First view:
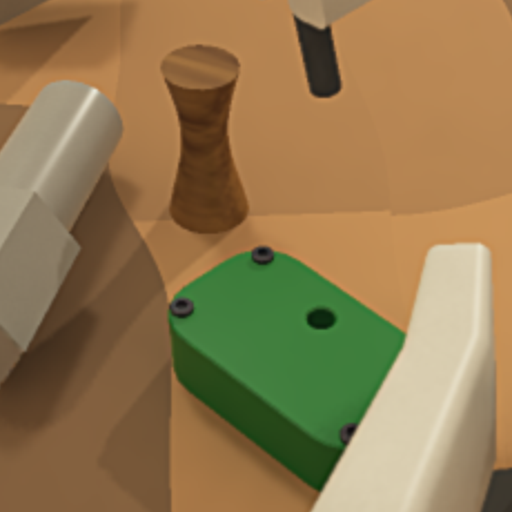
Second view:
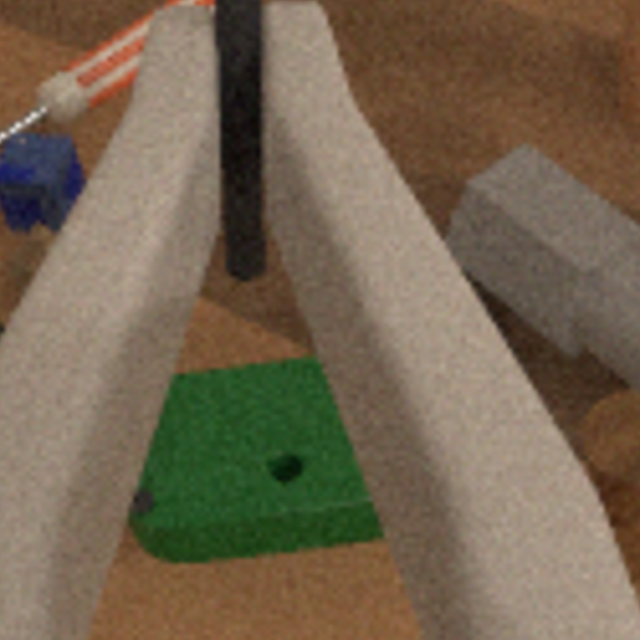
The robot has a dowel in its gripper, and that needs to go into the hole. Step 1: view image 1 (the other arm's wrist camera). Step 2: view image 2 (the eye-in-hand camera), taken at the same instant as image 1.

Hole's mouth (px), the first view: (321, 317)
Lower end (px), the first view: (326, 89)
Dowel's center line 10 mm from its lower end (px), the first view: (316, 42)
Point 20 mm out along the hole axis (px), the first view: (322, 248)
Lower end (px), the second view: (245, 269)
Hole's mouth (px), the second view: (285, 466)
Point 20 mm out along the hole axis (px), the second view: (274, 409)
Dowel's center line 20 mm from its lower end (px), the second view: (242, 162)
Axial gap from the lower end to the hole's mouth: 59 mm
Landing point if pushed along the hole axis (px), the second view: (285, 465)
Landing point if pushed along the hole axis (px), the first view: (320, 318)
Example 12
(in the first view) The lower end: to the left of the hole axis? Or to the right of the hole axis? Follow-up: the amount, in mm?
0 mm
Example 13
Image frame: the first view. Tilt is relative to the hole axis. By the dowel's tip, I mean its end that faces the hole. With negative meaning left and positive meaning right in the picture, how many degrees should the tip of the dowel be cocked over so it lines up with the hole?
-10.6°
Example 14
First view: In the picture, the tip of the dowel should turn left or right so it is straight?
left
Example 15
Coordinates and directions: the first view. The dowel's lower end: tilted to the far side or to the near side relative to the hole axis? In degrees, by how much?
1.4° to the far side
